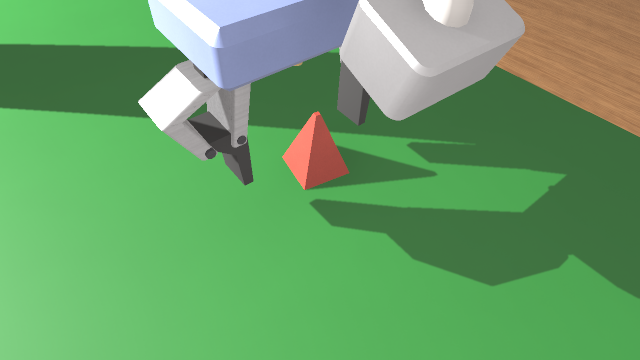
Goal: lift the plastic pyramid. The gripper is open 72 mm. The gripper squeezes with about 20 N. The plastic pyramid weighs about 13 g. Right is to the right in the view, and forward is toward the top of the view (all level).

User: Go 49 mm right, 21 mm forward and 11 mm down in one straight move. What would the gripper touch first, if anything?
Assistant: The plastic pyramid
